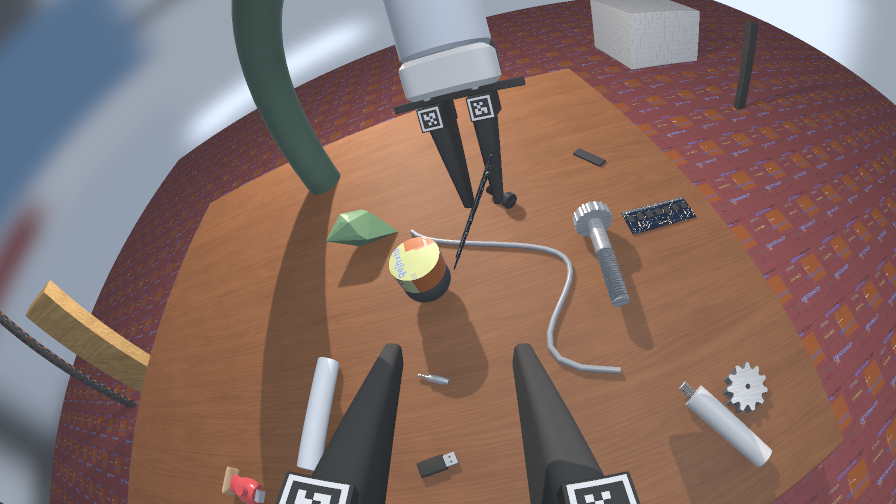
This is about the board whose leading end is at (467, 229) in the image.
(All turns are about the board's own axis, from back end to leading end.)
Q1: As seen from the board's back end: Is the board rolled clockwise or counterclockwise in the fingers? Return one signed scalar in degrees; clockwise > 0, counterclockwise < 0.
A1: -29.8

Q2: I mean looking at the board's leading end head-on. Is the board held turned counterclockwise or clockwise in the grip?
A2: clockwise
